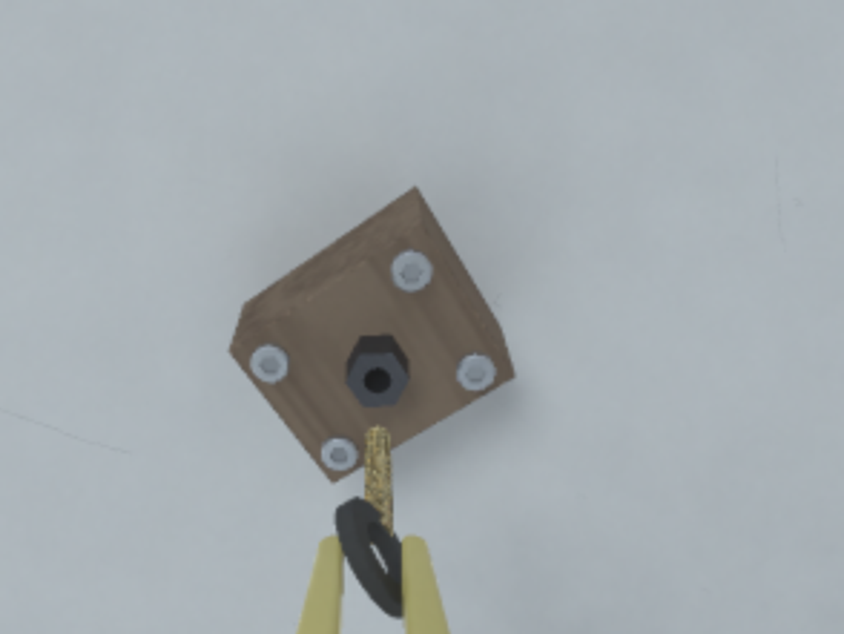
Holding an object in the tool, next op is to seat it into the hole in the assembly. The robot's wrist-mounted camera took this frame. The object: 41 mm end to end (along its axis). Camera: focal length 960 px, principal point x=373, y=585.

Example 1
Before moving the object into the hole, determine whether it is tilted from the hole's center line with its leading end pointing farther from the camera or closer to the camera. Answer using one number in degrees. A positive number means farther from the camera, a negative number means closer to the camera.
0
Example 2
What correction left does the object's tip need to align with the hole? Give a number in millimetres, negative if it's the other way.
0
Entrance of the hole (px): x=377, y=380
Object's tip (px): x=378, y=437
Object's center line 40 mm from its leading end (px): x=379, y=589
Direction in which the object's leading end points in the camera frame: [0.00, -0.58, 0.81]
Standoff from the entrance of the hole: 21 mm
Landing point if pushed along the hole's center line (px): x=377, y=380
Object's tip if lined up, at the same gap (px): x=378, y=437
